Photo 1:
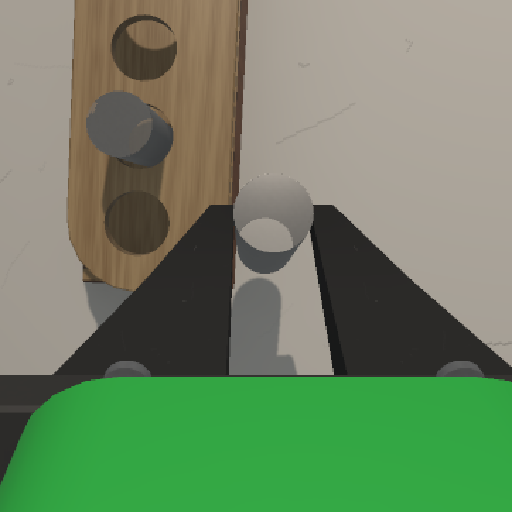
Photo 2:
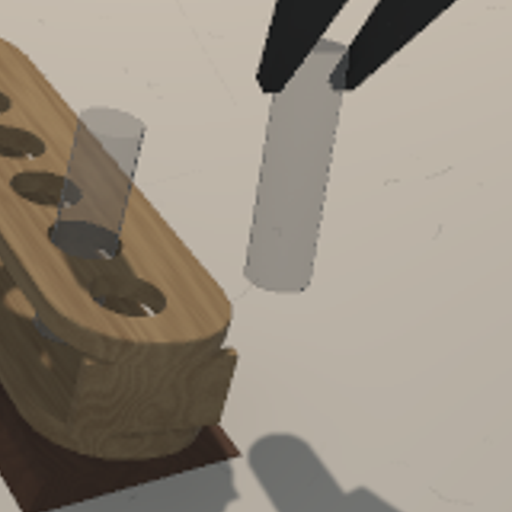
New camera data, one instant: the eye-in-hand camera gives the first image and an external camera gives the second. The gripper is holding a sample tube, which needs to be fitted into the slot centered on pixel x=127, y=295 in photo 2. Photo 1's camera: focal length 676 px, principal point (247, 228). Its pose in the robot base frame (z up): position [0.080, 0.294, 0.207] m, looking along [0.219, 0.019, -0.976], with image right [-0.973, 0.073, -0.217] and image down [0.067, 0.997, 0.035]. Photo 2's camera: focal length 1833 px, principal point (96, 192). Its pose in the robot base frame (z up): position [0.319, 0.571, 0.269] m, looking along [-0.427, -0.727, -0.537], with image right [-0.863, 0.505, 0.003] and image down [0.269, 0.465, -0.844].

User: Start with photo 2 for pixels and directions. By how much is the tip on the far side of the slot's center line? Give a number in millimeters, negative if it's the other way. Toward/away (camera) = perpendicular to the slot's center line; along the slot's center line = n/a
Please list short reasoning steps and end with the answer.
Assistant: Tip at (276, 281), slot at (127, 295)
Gap along the axis ≈ 4.3 mm
Pushed straight in, it lands at (271, 298)
Its miss has a component of 35.4 px to the far side
Scale that way ≈ 2.21 px/mm
Offset = 35.4 / 2.21 = 16.0 mm
Final answer: 16.0

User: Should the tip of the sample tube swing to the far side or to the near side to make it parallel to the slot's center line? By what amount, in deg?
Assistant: far side, 9°

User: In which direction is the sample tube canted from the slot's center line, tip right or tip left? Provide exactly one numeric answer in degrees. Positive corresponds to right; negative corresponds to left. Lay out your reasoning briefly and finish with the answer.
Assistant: Tip at (276, 281)
50 mm back along its center line: (312, 65)
If it were straight, that would be at (335, 81)
The difference has a component of 25.4 px left
At about 4.72 px/mm, that's 25.4 / 4.72 = 5.4 mm
Its back end leans asin(5.4 / 50) = 6° that way, so its tip points right
Final answer: 6

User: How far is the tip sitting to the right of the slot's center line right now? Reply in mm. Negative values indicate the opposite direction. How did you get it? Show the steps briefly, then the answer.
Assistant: Tip at (276, 281), slot at (127, 295)
Gap along the axis ≈ 4.3 mm
Pushed straight in, it lands at (271, 298)
Its miss has a component of 140.5 px right
Scale that way ≈ 4.54 px/mm
Offset = 140.5 / 4.54 = 30.9 mm
Final answer: 30.9
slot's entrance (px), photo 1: (136, 223)
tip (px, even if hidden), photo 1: (264, 246)
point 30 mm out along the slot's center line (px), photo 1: (115, 228)
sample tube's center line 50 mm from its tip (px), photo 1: (272, 216)
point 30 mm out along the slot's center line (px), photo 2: (157, 174)
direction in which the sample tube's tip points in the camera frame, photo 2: [-0.12, 0.95, 0.30]
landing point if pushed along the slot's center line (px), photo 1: (264, 245)

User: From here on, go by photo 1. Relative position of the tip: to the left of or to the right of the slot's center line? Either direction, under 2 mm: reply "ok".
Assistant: right

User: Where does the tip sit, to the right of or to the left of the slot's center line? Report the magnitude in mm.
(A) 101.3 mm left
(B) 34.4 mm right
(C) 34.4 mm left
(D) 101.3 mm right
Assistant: B
